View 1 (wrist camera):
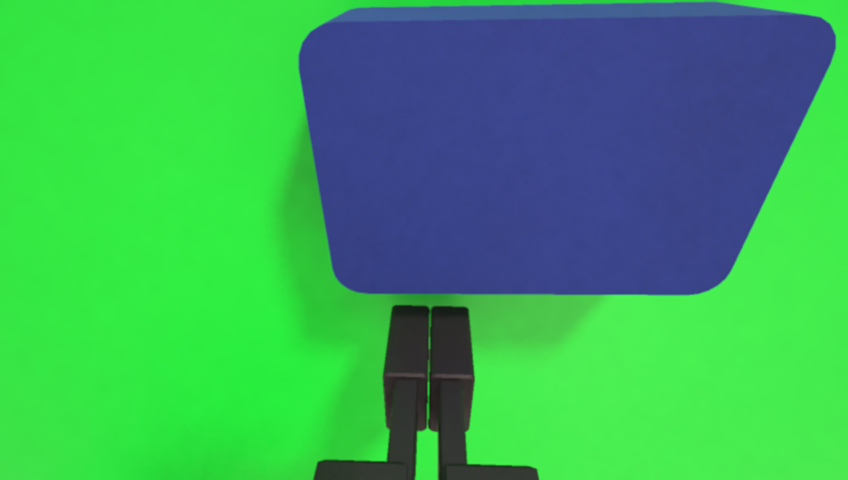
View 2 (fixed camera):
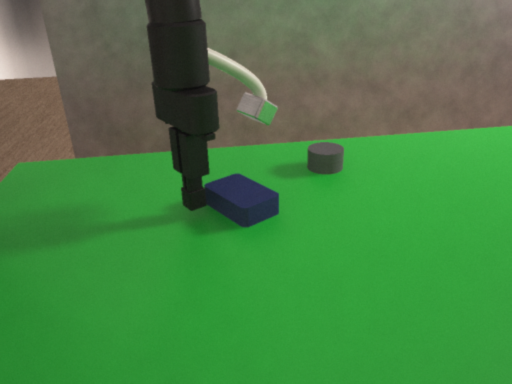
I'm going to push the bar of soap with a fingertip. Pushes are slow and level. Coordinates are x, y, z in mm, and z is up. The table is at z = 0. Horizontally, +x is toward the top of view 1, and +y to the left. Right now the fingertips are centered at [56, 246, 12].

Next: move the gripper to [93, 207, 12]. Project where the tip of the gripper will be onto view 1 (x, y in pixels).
[615, 208]

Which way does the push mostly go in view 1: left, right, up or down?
right

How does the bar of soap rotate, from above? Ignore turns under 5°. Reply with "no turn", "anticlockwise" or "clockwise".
anticlockwise

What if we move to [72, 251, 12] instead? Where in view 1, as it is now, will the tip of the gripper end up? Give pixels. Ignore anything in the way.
[408, 285]

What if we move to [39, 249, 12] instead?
[417, 375]

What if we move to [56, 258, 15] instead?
[382, 340]
